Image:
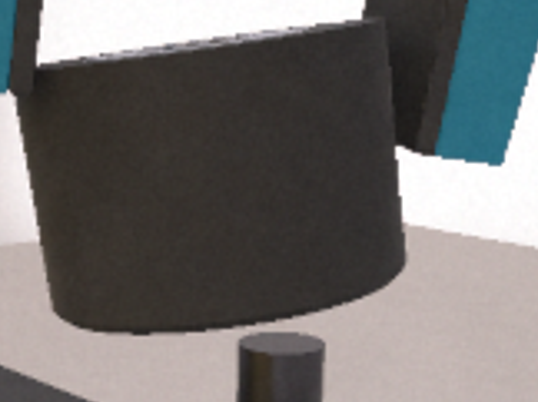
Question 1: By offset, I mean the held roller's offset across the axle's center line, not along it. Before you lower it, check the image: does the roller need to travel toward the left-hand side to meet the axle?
No
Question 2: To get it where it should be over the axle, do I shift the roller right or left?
right
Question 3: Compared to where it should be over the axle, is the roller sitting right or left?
left
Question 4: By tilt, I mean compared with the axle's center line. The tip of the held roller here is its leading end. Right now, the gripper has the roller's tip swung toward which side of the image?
Right
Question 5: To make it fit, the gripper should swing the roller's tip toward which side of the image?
Left
